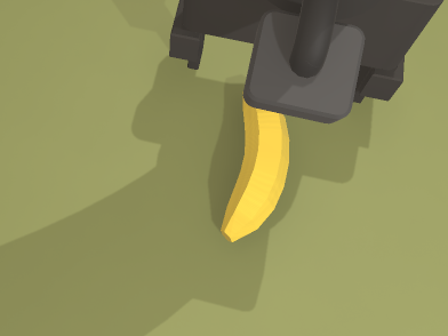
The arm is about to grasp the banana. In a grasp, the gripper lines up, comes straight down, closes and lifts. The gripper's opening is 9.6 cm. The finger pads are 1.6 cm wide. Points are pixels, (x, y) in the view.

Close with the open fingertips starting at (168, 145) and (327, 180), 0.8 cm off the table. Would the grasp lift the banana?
Yes
